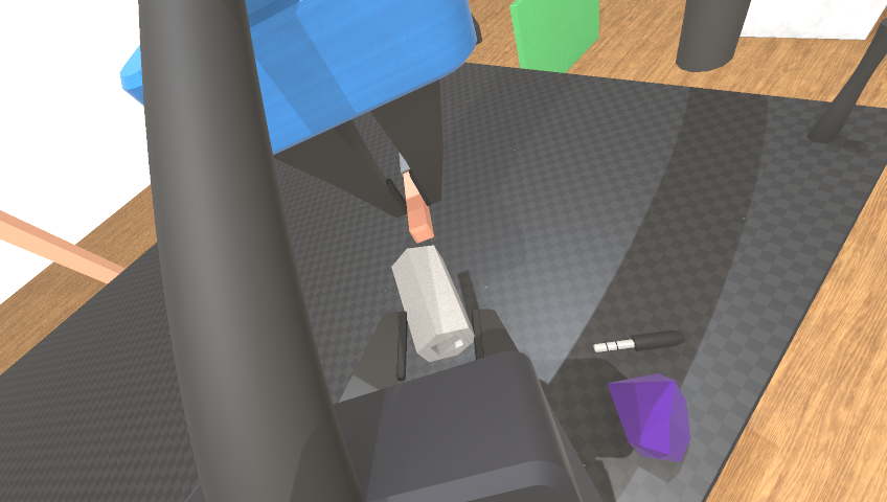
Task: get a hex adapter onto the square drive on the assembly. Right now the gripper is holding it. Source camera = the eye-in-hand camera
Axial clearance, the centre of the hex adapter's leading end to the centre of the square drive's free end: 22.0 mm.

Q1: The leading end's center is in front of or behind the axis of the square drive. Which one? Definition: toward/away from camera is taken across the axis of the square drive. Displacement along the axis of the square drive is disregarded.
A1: In front
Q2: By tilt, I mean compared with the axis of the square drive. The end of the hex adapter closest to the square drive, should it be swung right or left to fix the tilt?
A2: It should be swung right.
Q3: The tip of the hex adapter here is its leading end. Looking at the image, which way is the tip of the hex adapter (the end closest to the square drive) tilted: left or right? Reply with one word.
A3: left
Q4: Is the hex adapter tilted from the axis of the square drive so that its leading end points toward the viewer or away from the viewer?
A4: Toward
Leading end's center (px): (417, 262)
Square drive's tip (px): (422, 235)
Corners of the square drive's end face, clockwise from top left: (411, 233), (426, 227), (432, 238), (418, 244)
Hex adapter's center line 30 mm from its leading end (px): (439, 323)
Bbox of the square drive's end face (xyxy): [411, 227, 432, 244]
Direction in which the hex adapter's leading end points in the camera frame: [-0.32, -0.72, 0.62]
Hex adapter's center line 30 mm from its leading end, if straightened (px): (425, 323)
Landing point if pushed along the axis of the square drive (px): (413, 228)
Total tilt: 11°
